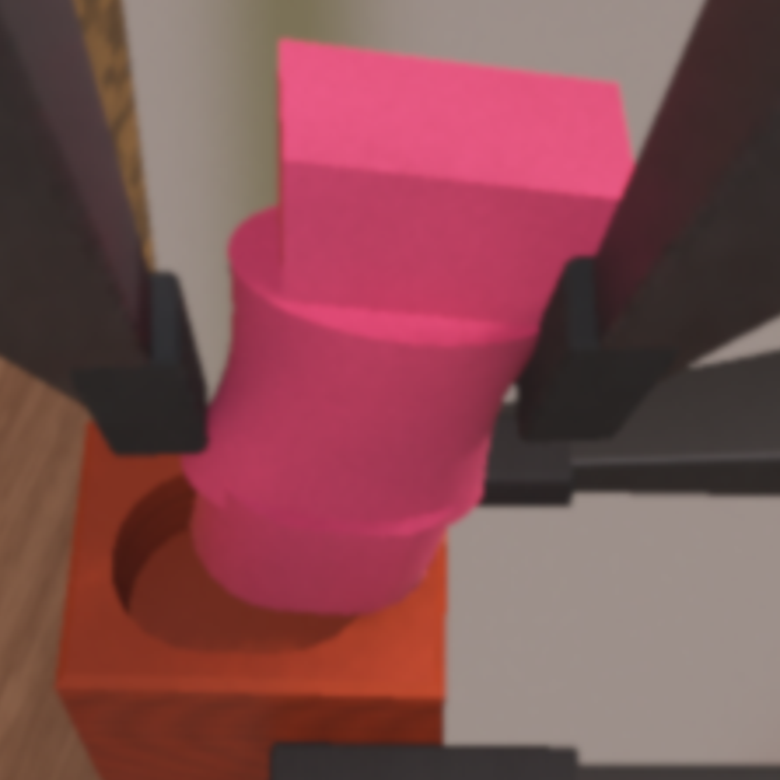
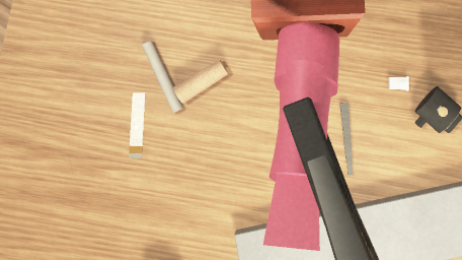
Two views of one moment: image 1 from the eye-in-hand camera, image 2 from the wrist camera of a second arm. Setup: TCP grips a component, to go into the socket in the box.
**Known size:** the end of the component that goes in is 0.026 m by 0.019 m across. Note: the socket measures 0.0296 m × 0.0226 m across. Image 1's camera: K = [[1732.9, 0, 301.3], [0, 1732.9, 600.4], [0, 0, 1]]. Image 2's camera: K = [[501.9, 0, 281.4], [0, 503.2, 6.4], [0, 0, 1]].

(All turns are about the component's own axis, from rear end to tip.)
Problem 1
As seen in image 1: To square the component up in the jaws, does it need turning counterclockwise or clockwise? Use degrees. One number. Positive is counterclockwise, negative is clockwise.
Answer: -0.5
